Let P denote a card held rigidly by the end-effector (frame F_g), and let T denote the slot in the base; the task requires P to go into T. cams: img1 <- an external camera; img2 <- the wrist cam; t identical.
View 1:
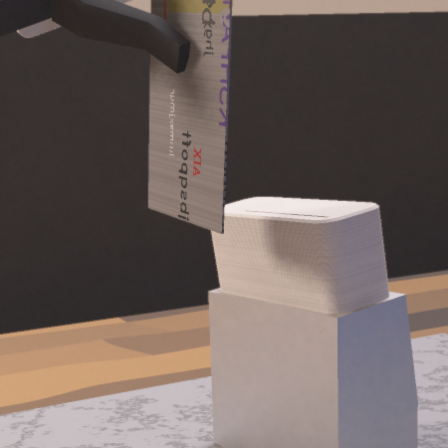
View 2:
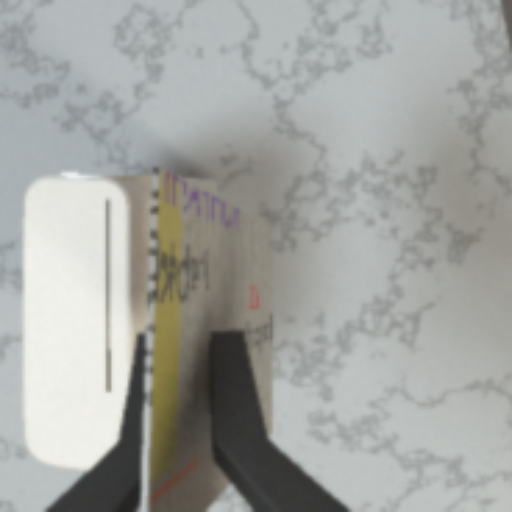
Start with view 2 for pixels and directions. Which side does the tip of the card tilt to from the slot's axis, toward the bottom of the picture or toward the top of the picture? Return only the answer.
down

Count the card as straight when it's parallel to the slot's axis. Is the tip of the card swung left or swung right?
It's swung right.

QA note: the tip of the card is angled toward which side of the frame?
Right

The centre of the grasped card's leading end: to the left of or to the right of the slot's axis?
right

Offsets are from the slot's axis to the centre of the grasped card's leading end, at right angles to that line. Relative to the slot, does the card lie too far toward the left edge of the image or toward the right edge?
It lies too far toward the right edge.

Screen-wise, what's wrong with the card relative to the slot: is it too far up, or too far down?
It's too far down on the screen.
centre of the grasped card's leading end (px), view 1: [183, 220]
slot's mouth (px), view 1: [284, 213]
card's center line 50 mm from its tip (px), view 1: [187, 86]
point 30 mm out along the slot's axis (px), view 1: [273, 137]
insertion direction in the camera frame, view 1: [0.20, 0.94, 0.28]
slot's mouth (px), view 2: [107, 297]
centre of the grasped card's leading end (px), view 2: [270, 330]
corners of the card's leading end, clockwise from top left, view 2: [268, 230], [271, 230], [272, 428], [268, 428]
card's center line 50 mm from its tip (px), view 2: [221, 351]
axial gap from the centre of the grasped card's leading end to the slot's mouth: 7.0 mm
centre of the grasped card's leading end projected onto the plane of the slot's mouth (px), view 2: [271, 324]
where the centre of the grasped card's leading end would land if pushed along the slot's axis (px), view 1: [186, 238]

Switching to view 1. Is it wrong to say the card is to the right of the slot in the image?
Yes

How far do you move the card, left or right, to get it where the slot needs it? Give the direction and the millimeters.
38.3 mm right

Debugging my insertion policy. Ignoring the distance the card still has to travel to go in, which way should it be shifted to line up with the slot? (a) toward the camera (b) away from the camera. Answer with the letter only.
b
